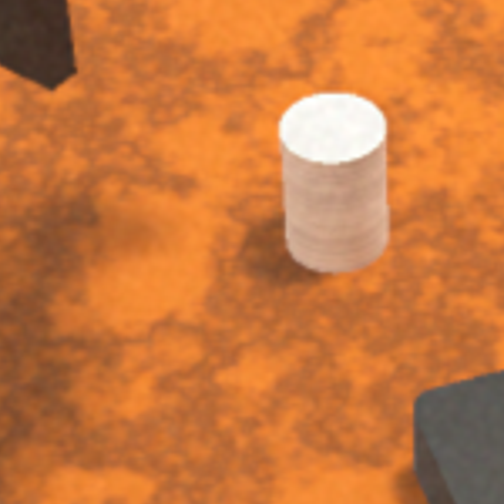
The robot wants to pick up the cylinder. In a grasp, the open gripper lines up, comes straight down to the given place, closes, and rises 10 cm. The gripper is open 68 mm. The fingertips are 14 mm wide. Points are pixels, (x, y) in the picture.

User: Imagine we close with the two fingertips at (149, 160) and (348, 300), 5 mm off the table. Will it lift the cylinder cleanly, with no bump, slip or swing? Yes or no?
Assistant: No
